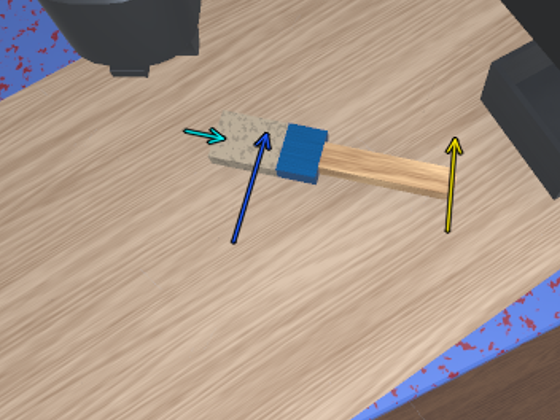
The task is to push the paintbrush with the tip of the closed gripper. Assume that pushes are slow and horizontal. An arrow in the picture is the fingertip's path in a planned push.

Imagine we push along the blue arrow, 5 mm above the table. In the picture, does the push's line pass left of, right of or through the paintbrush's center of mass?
Left of it

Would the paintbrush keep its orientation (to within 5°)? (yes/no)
no
